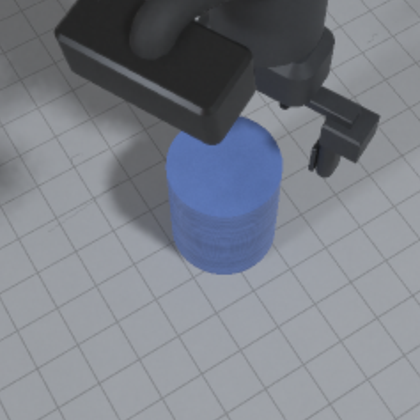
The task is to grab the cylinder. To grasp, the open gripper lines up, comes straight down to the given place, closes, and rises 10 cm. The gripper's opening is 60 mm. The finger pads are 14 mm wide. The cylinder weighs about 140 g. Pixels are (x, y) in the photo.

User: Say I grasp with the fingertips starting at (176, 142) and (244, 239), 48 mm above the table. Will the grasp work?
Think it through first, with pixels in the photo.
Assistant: Way in: clear.
The fingers overlap it by 20 mm from their tips.
Width at the pads: 52 mm
Once gripped, the pads press on it head-on.
Weight: about 140 g
Center of mass: (224, 197), 7 mm horizontally from the middle of where it's gripped
The pads can hold that.
Answer: Yes.
